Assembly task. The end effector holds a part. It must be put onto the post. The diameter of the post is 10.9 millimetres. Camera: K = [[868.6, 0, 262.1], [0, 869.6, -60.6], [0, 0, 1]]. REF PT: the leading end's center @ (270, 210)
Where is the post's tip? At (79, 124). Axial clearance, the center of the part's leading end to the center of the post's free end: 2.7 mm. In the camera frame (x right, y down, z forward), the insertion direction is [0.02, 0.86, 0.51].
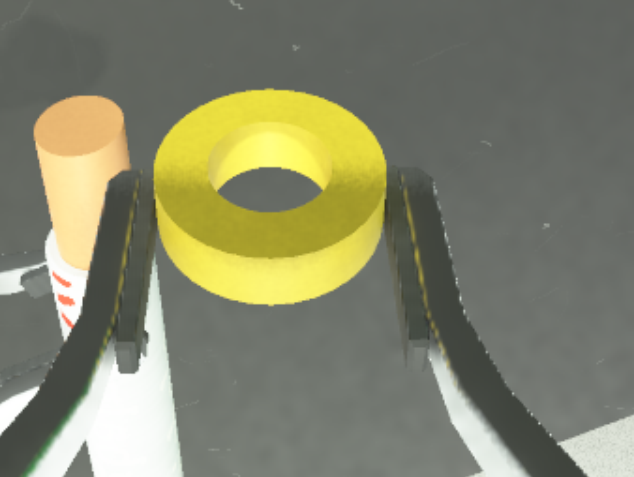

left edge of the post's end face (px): (33, 130)
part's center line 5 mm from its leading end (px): (269, 175)
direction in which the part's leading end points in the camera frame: [0.01, 0.87, 0.49]
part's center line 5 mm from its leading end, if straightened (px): (269, 175)
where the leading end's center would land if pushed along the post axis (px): (270, 228)
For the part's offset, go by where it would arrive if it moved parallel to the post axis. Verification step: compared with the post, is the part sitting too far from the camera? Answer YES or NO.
NO
